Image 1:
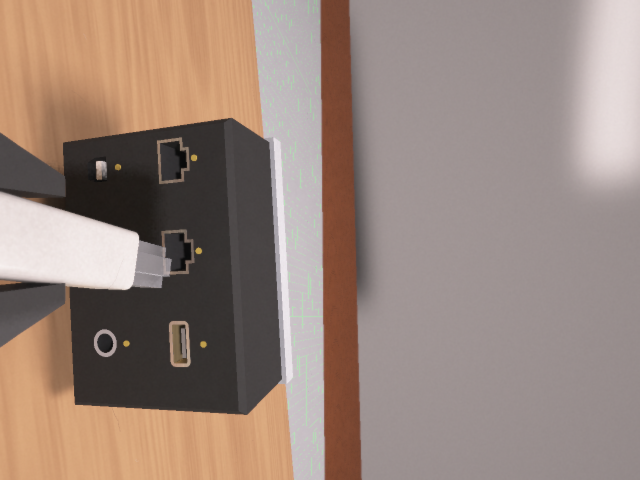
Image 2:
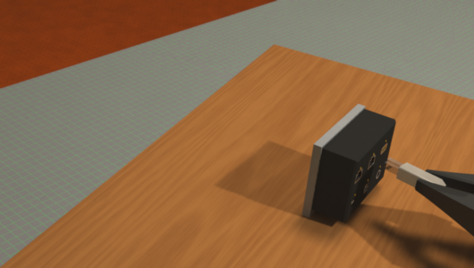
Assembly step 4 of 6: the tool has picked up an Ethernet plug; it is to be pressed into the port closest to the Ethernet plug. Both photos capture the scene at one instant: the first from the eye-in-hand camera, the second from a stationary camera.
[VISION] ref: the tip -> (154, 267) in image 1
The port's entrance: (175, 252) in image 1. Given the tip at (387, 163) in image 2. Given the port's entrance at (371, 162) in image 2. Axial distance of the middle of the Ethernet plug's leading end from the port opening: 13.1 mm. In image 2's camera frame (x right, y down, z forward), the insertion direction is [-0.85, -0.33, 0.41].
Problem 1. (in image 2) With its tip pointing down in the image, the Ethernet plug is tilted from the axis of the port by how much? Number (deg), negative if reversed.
-5
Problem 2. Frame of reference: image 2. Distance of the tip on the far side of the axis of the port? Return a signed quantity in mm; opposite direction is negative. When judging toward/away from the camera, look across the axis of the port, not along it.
2.5
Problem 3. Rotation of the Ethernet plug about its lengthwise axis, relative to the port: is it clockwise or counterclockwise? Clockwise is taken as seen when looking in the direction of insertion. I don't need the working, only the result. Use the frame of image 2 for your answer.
Clockwise
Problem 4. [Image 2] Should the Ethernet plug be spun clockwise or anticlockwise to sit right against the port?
anticlockwise
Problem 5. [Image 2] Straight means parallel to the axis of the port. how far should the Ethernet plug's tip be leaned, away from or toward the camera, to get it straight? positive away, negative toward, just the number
-10°
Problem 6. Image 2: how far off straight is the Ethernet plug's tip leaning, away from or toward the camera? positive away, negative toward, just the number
+10°
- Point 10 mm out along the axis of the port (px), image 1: (154, 253)
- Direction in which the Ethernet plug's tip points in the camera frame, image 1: [0.24, 0.19, 0.95]
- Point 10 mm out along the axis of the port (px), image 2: (381, 166)
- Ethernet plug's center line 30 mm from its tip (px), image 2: (415, 177)
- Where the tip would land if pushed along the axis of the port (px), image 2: (373, 158)
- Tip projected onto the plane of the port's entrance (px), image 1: (181, 264)
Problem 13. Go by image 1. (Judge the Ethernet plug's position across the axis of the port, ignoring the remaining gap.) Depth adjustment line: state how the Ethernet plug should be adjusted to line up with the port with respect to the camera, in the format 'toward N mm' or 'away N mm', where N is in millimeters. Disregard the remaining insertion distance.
away 1.9 mm
